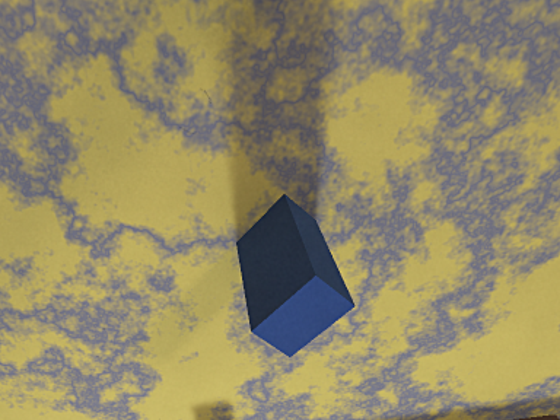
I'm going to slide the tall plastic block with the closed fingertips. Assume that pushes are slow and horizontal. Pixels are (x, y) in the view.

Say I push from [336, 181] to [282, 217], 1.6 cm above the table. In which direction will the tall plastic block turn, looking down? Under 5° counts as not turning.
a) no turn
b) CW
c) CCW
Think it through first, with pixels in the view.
In the view, it goes mostly left.
The center of mass is at [287, 269]. Projected to the push's height, it's at [279, 246].
The push's line passes above the center of mass.
Pushing left, above the center of mass, turns it counterclockwise.
Answer: c
